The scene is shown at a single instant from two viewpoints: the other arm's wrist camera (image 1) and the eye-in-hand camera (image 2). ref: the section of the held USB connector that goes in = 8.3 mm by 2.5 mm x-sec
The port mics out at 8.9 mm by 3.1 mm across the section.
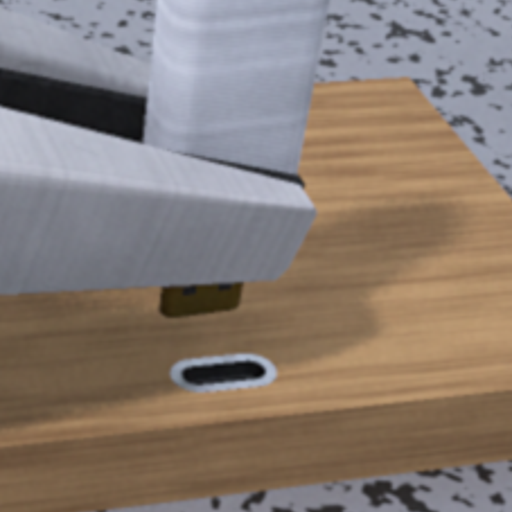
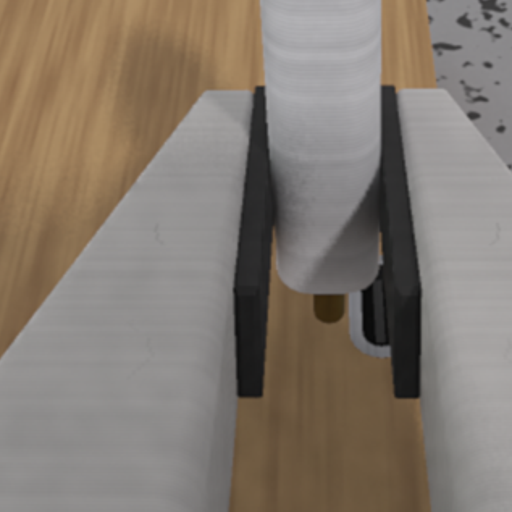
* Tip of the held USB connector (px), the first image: x=199, y=308
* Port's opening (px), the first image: x=223, y=373
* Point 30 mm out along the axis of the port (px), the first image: x=287, y=92
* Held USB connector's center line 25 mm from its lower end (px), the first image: x=233, y=70
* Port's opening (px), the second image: x=379, y=304
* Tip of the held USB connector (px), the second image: x=328, y=283
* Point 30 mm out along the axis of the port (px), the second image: x=384, y=25
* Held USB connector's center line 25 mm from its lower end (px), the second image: x=322, y=55
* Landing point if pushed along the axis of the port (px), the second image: x=329, y=323
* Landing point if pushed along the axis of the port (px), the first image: x=190, y=348

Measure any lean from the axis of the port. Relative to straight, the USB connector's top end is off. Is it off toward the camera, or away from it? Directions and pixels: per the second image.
toward

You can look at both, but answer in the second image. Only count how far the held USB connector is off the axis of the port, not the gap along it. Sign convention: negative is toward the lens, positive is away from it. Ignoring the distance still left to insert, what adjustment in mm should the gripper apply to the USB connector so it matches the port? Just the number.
2.1

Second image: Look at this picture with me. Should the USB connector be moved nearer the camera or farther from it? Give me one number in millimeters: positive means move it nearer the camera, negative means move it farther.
-2.1 mm

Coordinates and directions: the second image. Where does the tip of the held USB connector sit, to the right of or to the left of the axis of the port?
Left

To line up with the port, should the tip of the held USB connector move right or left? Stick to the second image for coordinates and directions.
Right

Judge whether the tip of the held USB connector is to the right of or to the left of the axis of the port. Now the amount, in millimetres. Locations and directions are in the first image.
Left, 3.7 mm

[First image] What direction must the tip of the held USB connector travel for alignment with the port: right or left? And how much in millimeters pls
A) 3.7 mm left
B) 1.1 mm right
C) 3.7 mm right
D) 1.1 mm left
C
